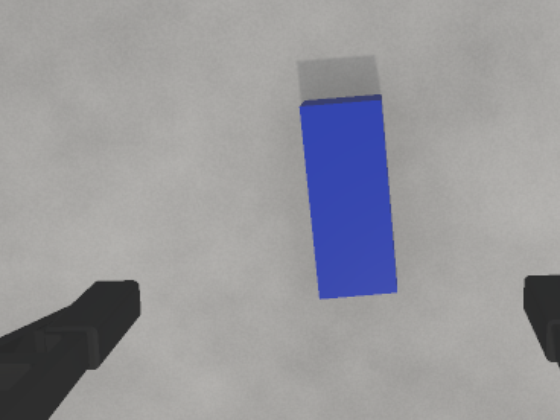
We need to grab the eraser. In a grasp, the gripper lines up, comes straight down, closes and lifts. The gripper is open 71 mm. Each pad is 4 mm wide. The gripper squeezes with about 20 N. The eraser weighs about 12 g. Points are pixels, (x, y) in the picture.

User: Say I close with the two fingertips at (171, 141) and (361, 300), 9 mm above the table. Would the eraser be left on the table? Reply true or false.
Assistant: true
